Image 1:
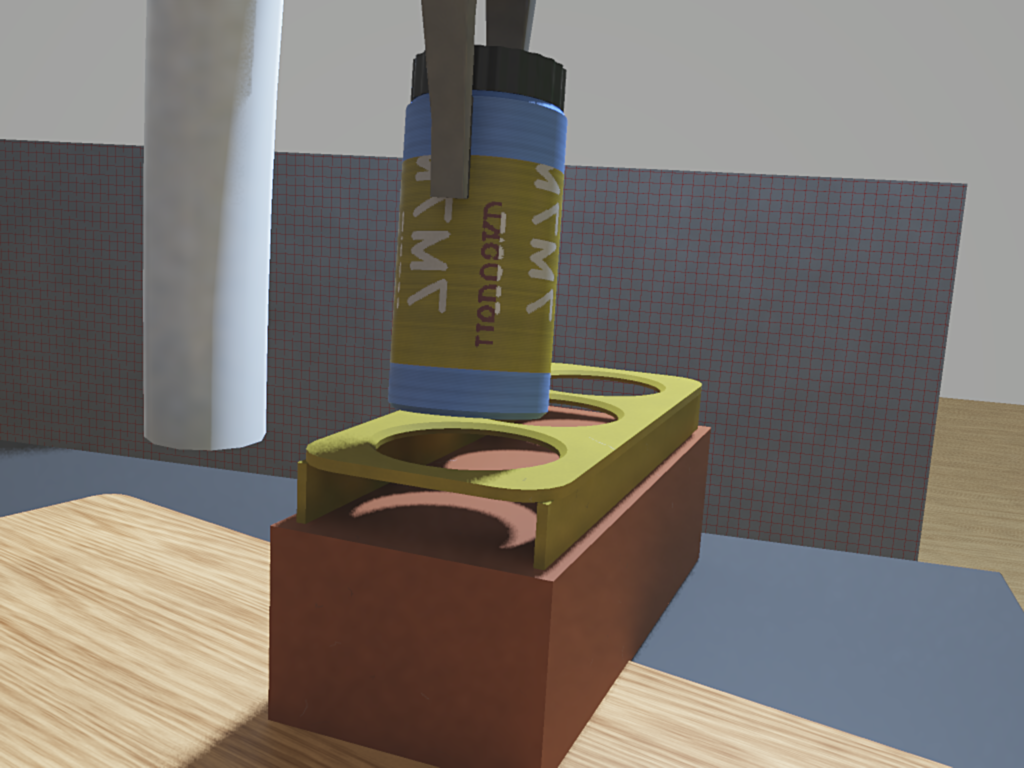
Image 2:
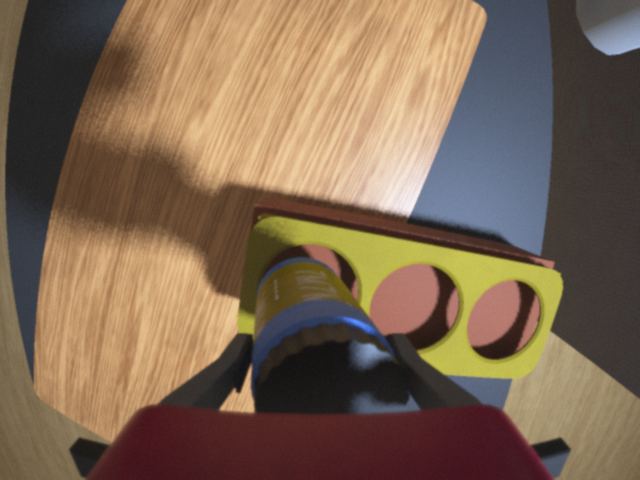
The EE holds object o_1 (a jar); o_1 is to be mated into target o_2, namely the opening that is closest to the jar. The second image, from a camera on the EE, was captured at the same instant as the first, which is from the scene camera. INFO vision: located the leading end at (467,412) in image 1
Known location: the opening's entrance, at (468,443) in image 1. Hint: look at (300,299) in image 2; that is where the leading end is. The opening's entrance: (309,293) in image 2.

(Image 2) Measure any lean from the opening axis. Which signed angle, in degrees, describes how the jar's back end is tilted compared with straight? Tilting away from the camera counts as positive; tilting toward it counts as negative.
-2°
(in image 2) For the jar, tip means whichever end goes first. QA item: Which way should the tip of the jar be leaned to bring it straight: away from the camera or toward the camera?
The tip should be leaned 2° toward the camera.
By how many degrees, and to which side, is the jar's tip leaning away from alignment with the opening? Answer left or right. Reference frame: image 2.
8 degrees, left
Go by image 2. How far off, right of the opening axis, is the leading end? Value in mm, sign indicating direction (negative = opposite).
-4
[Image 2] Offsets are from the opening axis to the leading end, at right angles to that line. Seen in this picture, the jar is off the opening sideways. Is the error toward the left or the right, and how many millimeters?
Toward the left, 4 mm
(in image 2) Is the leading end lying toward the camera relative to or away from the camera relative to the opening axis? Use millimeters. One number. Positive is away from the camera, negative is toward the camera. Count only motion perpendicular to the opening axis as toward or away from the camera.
1
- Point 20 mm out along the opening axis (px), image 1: (471,378)
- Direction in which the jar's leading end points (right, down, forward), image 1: [-0.07, 1.00, 0.04]
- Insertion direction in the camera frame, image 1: [-0.05, 0.98, 0.18]
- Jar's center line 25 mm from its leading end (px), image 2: (305,316)
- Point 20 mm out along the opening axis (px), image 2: (308,305)
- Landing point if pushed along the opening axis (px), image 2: (301,293)
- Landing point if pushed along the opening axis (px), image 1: (466,446)
